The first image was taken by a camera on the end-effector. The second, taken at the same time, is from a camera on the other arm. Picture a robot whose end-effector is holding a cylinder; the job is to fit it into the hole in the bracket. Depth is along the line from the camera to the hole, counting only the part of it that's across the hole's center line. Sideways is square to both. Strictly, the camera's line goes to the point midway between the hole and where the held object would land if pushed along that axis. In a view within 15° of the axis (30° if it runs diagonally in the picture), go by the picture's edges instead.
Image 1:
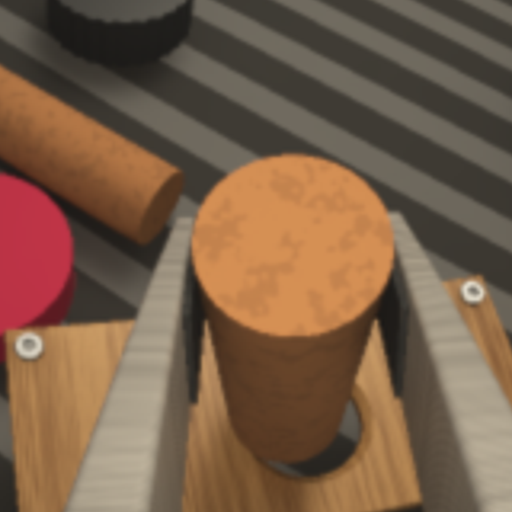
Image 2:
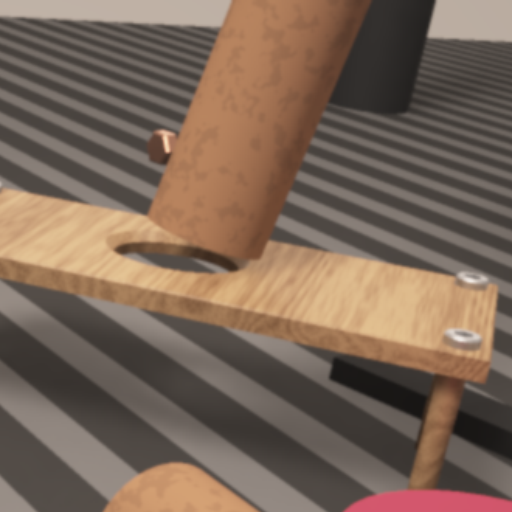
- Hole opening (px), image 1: (306, 418)
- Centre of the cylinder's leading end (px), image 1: (285, 407)
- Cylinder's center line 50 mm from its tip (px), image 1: (289, 333)
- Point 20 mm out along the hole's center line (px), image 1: (325, 383)
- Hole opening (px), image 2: (177, 250)
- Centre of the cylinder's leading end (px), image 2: (204, 236)
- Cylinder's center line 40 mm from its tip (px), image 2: (281, 48)
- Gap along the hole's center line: 5 mm
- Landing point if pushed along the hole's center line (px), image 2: (200, 257)
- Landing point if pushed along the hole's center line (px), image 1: (282, 415)
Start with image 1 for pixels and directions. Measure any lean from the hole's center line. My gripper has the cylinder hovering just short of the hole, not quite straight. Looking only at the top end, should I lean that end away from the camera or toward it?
Away from the camera.
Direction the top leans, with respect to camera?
Toward the camera.
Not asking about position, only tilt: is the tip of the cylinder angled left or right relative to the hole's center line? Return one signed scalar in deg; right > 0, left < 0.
4.8
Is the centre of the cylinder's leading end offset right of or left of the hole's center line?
Left
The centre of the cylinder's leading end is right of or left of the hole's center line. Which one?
Left
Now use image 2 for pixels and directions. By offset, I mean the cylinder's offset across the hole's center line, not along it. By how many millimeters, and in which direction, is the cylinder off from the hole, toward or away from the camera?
3 mm toward the camera
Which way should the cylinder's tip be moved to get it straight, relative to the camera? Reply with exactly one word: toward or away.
away
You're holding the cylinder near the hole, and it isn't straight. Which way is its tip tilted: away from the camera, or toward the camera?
toward
